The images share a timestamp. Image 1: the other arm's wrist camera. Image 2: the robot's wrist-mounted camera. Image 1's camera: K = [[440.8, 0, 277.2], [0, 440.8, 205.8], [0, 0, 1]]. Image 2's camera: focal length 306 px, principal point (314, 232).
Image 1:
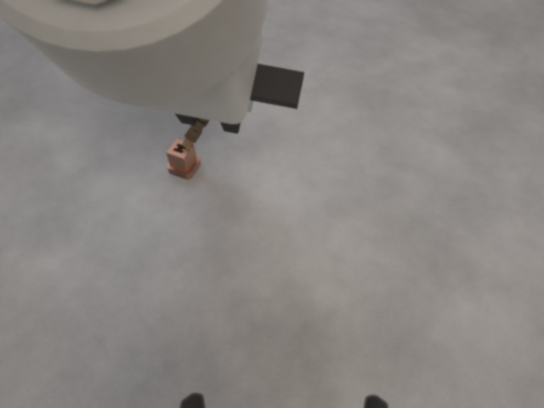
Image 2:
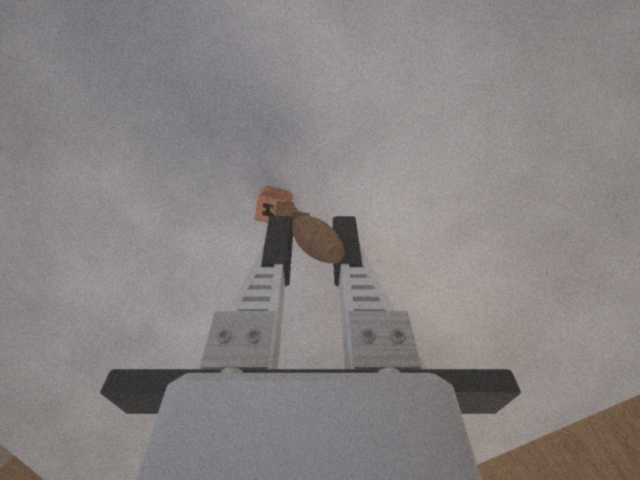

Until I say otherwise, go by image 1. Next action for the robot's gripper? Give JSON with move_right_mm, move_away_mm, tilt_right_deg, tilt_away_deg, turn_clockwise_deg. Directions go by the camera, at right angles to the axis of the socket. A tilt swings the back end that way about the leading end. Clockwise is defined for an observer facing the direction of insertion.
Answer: {"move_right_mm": -5.0, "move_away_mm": -0.7, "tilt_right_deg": -23, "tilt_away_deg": 17, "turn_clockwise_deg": 3}
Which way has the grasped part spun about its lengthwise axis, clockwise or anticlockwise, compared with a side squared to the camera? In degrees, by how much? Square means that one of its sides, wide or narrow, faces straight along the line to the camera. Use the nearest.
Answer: Hard to tell from this view: somewhere between 15 degrees clockwise and 21 degrees anticlockwise. A closer look or another angle would help.
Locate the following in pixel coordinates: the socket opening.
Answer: (180, 148)
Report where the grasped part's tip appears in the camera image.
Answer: (187, 144)
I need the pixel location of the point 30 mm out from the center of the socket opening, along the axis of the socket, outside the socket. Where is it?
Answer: (171, 113)
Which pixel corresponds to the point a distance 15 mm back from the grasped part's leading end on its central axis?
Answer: (194, 132)
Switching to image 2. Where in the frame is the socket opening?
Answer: (268, 210)
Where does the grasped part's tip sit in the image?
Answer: (276, 205)
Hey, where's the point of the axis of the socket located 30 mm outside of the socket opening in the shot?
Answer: (253, 225)
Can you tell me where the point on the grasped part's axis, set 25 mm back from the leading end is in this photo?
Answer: (293, 219)
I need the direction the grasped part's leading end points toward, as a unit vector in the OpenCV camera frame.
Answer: [-0.40, -0.32, 0.86]
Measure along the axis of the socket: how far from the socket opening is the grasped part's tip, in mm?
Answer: 1 mm
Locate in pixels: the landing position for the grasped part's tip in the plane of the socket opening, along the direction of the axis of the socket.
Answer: (276, 205)
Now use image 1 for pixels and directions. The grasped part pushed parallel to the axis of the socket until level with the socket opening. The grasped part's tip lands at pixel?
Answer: (187, 145)
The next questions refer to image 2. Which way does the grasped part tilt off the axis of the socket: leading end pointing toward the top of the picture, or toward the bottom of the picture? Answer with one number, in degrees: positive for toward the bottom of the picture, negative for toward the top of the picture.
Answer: -3
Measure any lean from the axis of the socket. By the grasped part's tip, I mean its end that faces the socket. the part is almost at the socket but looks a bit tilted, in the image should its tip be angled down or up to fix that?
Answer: its tip should be angled down.
